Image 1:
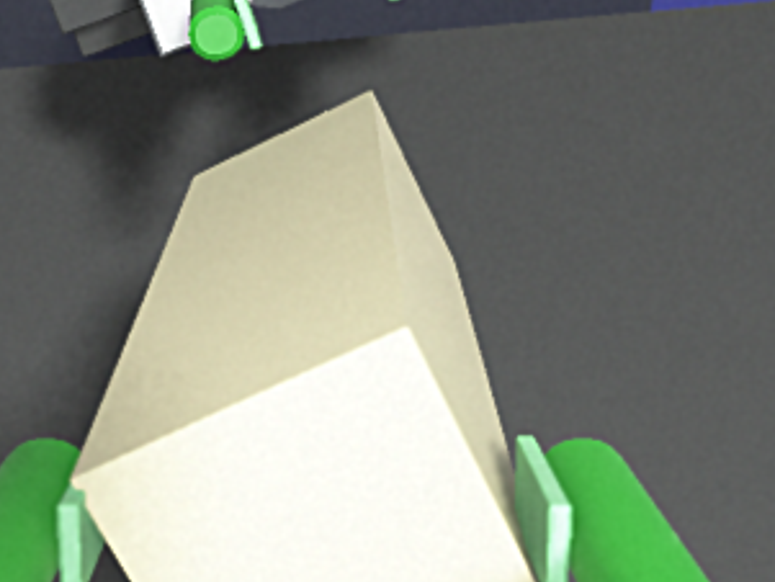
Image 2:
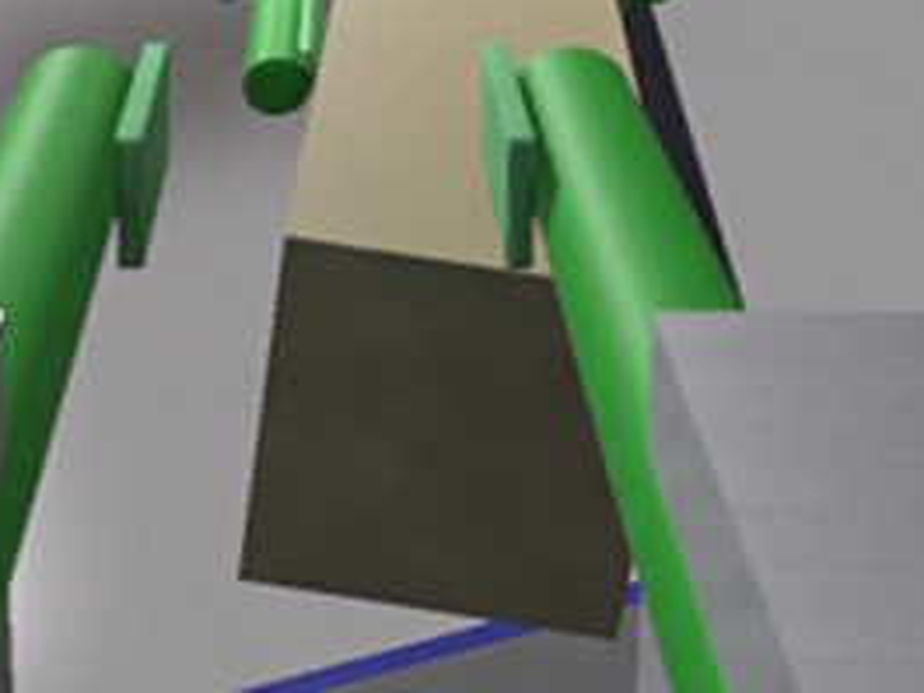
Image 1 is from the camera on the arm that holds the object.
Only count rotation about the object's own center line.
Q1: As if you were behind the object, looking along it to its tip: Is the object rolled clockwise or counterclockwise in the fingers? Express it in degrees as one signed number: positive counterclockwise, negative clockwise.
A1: 26
